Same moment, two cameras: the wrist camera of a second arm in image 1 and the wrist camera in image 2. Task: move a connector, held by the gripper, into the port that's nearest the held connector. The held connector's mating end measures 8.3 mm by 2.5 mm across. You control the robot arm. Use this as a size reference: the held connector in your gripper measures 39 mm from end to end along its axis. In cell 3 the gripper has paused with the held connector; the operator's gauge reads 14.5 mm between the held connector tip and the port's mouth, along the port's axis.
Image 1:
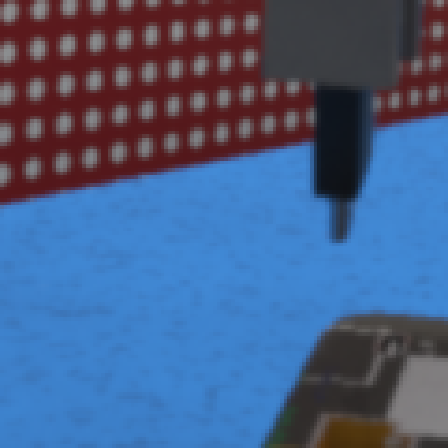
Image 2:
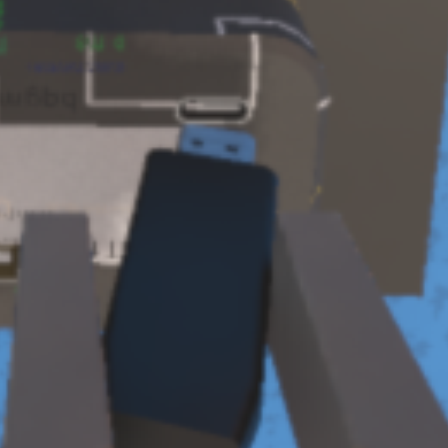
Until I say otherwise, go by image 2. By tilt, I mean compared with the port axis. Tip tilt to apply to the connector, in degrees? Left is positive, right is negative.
+14°
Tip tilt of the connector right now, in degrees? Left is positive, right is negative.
-14°
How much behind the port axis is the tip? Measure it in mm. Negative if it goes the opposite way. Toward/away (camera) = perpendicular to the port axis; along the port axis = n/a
-7.1
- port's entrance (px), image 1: (391, 344)
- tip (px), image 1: (341, 227)
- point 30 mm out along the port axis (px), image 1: (407, 102)
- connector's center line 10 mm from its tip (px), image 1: (343, 152)
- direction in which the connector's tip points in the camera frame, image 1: [-0.03, 0.94, 0.34]
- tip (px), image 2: (217, 137)
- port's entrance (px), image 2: (213, 110)
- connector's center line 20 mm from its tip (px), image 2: (196, 268)
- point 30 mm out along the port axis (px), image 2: (260, 297)
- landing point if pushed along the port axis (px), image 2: (198, 61)
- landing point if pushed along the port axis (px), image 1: (334, 343)
